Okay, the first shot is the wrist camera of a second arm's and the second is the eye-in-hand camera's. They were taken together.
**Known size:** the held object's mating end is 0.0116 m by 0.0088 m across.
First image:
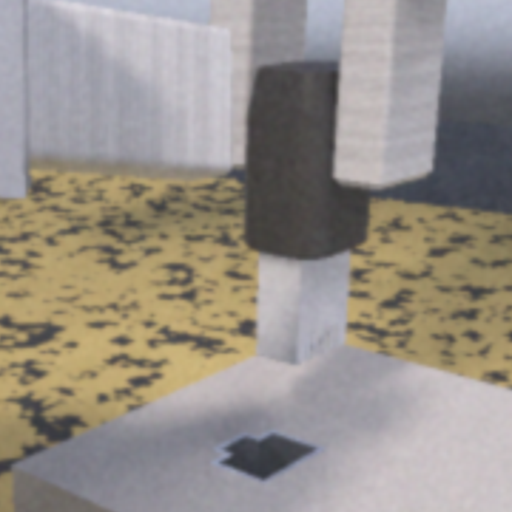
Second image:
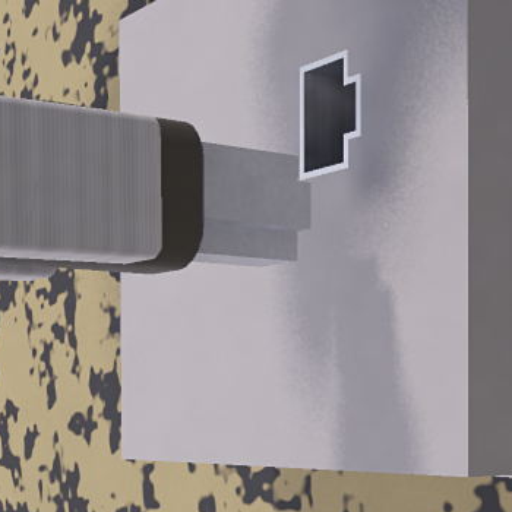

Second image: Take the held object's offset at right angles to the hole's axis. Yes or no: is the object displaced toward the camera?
Yes
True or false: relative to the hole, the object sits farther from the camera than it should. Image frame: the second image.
False
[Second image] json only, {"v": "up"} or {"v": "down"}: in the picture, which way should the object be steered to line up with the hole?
{"v": "up"}
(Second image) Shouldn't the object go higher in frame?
Yes
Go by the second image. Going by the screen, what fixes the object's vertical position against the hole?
Bring it higher
